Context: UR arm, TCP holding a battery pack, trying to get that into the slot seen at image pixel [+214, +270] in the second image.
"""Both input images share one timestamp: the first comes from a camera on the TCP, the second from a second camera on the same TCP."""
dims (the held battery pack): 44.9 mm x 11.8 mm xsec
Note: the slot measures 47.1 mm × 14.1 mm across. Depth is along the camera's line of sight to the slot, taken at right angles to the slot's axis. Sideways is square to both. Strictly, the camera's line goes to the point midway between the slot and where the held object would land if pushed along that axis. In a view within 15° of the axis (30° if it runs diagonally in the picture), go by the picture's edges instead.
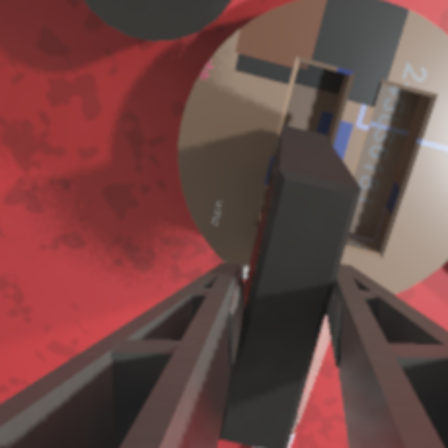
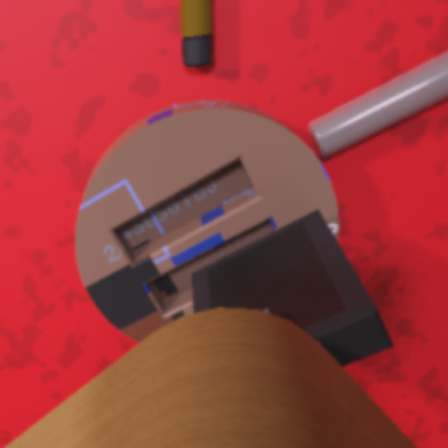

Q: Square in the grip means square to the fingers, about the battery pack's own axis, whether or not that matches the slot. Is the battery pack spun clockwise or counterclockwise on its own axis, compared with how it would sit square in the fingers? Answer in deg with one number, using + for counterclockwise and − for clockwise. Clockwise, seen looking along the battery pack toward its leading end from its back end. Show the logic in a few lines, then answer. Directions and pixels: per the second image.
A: Across its leading end, its midline runs from (201, 284) to (321, 224)
Square in the fingers, that would run from (209, 294) to (314, 213)
So it's rolled about 13° clockwise
Answer: -13
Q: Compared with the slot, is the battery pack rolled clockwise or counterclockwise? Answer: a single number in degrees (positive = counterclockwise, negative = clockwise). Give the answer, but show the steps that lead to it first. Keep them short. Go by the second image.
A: Across its leading end, its midline runs from (201, 284) to (321, 224)
Matched to the slot, that would run from (201, 283) to (322, 225)
So it's rolled about 1° counterclockwise
Answer: 1
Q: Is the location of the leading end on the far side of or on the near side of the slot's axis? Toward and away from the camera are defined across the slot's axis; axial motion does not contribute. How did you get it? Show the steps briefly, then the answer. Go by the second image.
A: Leading end at (259, 255), slot at (214, 270)
Gap along the axis ≈ 4.1 mm
Pushed straight in, it lands at (257, 251)
Its miss has a component of 3.4 px to the near side
Scale that way ≈ 2.66 px/mm
Offset = 3.4 / 2.66 = 1.3 mm
Answer: Near side
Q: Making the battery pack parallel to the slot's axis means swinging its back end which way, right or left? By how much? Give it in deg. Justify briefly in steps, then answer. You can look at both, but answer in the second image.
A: Leading end at (259, 255)
30 mm back along its center line: (270, 295)
If it were straight, that would be at (276, 293)
The difference has a component of 5.3 px left
At about 3.56 px/mm, that's 5.3 / 3.56 = 1.5 mm
Its back end leans asin(1.5 / 30) = 3° that way, so its leading end points right
Answer: Right, 3 degrees
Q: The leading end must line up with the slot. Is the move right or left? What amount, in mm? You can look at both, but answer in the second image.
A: Left, 15.5 mm
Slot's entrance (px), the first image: (301, 152)
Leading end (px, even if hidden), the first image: (284, 207)
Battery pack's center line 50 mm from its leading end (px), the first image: (283, 274)
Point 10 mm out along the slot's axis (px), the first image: (302, 159)
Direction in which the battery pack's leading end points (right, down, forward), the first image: [0.01, -0.24, 0.97]
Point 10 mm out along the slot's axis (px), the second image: (217, 281)
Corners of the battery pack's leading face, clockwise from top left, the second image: (195, 273), (315, 211), (327, 237), (208, 295)
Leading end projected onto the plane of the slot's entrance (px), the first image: (284, 203)
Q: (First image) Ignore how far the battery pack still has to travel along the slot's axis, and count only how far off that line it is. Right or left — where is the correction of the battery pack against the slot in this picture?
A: Right
